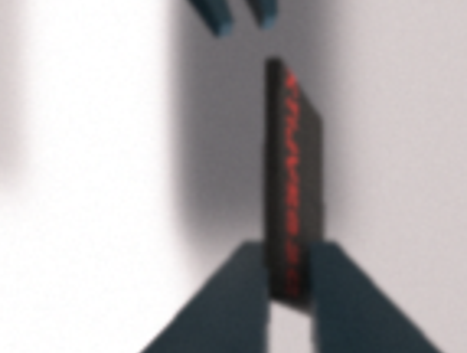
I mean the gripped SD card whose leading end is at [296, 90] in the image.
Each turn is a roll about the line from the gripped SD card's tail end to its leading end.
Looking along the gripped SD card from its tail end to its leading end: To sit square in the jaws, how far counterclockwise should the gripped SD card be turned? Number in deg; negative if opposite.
-15.9
